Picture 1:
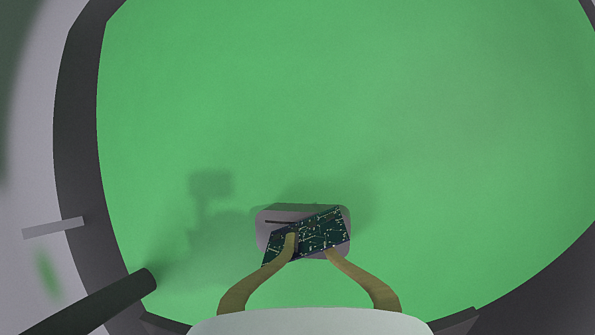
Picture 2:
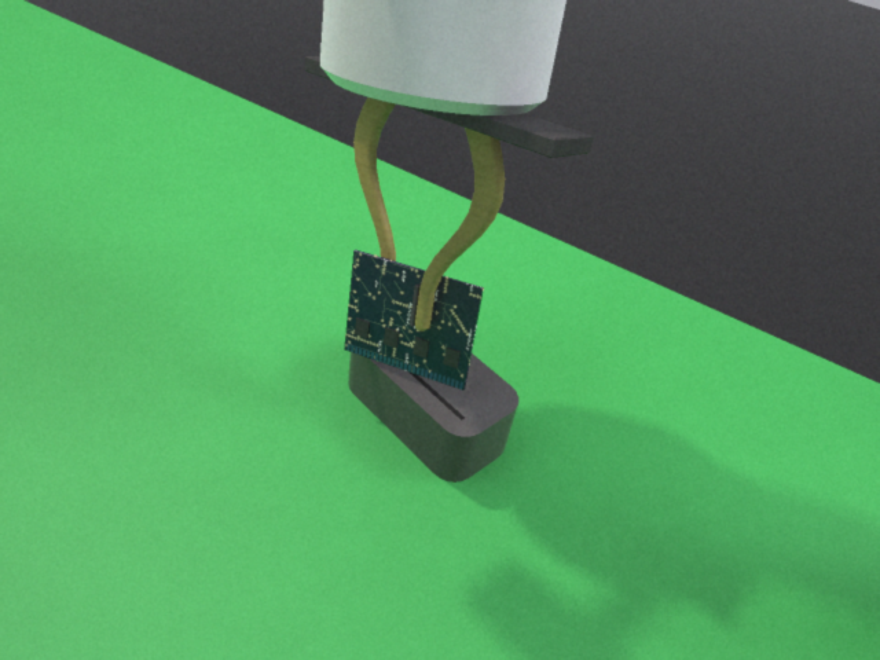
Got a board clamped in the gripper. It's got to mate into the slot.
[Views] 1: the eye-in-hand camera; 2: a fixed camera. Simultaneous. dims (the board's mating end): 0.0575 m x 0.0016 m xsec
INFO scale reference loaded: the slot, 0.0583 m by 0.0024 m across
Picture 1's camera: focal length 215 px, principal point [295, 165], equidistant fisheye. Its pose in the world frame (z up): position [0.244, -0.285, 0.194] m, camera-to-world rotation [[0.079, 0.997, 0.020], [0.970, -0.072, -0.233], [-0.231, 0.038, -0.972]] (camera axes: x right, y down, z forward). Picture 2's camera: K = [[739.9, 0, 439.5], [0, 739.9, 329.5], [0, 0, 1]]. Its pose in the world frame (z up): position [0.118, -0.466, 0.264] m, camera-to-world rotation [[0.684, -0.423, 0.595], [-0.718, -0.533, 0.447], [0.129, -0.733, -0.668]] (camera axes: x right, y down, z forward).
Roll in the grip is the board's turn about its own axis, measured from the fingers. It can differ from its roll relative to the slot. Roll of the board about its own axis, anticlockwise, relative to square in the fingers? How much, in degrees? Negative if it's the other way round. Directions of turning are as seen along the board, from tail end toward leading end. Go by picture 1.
23

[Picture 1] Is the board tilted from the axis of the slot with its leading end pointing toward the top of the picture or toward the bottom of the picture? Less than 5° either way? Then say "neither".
Up

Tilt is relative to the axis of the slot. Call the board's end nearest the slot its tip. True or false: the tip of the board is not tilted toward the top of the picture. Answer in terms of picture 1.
False

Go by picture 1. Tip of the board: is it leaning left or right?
Left.

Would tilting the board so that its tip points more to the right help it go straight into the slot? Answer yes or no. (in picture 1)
yes

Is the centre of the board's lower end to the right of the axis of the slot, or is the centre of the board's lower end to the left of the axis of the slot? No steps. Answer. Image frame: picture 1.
Right

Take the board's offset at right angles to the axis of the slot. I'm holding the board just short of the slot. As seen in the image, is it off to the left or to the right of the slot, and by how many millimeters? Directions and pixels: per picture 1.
To the right, 5 mm

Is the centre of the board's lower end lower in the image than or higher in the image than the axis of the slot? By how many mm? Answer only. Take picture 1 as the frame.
Higher, 5 mm

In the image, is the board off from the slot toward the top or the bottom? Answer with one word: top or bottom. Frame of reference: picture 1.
top

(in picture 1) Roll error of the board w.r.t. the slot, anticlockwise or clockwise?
Anticlockwise

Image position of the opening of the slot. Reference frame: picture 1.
[298, 223]

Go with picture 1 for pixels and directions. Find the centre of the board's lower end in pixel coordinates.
[304, 219]

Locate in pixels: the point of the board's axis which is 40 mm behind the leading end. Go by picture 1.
[303, 249]

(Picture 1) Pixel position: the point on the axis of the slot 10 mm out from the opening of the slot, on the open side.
[296, 227]

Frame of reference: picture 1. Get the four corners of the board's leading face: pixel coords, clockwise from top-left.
[272, 231], [337, 205], [337, 207], [273, 232]

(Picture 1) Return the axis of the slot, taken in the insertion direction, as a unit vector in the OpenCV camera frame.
[0.23, -0.04, 0.97]

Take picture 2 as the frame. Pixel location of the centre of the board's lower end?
[403, 369]

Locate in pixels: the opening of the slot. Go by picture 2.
[417, 377]

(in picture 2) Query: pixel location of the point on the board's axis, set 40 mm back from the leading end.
[414, 285]

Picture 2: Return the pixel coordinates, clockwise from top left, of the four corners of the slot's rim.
[374, 340], [378, 338], [465, 417], [461, 420]

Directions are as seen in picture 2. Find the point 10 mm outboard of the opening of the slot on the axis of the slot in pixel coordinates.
[420, 361]

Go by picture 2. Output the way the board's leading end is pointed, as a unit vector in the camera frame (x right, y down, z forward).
[-0.14, 0.88, 0.45]

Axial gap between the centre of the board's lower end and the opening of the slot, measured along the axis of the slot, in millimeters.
4 mm

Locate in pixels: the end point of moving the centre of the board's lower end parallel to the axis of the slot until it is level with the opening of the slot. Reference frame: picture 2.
[402, 375]

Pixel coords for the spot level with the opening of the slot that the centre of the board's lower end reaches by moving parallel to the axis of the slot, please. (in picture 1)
[305, 218]

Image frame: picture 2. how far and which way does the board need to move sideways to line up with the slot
7 mm right

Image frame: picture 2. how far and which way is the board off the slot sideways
7 mm left

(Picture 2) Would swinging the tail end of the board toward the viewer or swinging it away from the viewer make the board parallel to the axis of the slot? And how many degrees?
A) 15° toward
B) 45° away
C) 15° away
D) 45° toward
A

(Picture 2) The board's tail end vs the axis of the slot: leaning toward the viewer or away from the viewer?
Away
